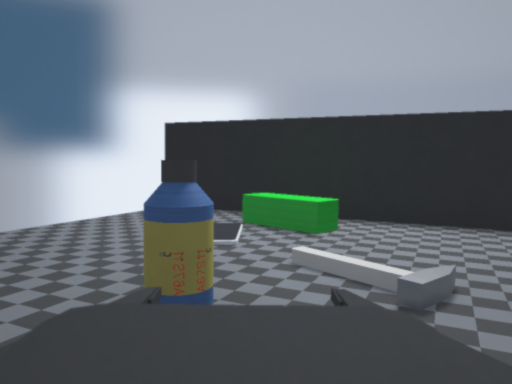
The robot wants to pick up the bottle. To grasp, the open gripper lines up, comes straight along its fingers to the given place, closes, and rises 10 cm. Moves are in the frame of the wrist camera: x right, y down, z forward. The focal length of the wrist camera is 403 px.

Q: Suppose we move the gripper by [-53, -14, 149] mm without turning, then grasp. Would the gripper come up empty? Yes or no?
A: No

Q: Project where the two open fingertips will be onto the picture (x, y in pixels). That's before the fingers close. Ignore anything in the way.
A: [138, 226] and [228, 227]

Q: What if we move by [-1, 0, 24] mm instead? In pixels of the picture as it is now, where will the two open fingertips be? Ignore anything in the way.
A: [170, 279] and [318, 281]

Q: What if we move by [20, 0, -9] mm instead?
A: [206, 297] and [384, 299]
